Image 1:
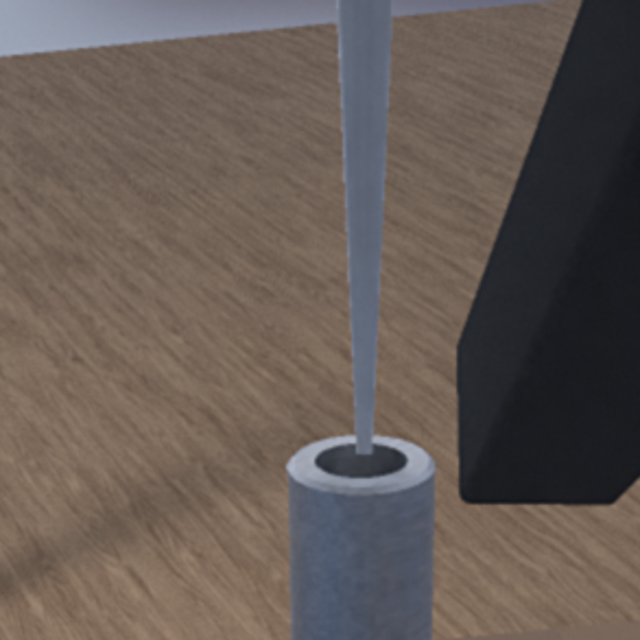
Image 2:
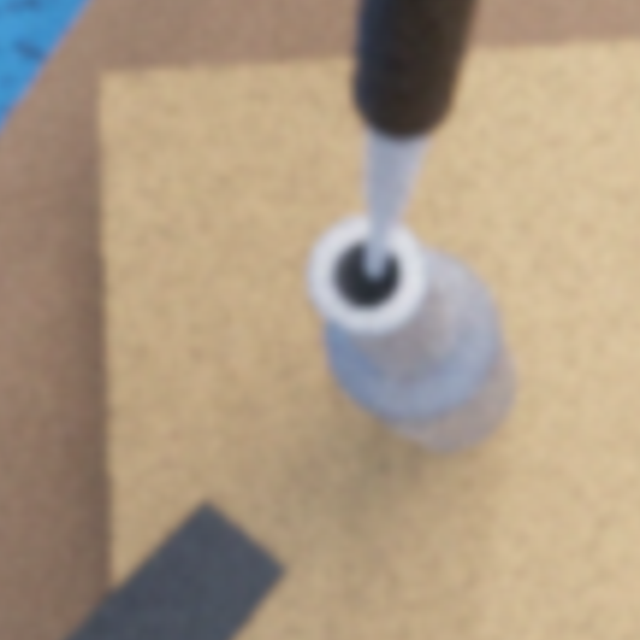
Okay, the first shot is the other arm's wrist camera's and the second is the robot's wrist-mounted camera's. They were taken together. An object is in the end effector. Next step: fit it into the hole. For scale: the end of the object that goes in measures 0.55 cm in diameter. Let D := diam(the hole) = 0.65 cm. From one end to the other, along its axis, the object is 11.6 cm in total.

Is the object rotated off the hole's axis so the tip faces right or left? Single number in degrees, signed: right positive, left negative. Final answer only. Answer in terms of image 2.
-7
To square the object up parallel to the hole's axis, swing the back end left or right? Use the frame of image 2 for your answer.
Left
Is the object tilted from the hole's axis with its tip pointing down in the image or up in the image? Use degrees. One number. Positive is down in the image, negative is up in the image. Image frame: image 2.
7
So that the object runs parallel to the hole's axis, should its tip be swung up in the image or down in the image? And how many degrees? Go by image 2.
Up, 7°
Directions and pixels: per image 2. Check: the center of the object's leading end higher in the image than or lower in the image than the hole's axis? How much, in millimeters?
Higher, 0.4 mm
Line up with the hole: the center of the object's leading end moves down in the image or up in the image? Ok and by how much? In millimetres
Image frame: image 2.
Down, 0.4 mm
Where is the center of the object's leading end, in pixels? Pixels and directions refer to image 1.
(364, 452)
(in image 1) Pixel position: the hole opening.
(361, 460)
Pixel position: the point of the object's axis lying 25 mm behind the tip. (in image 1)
(364, 82)
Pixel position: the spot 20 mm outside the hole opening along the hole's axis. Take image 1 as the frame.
(361, 174)
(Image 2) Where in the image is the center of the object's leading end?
(375, 269)
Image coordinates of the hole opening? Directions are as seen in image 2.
(367, 274)
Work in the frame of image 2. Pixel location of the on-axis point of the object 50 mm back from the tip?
(402, 98)
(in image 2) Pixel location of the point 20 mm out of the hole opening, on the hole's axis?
(345, 246)
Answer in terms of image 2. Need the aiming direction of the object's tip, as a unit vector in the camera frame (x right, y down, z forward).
[-0.13, 0.31, 0.94]
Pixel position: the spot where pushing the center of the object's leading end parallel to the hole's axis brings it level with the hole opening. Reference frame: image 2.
(375, 269)
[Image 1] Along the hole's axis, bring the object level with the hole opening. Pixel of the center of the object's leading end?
(364, 456)
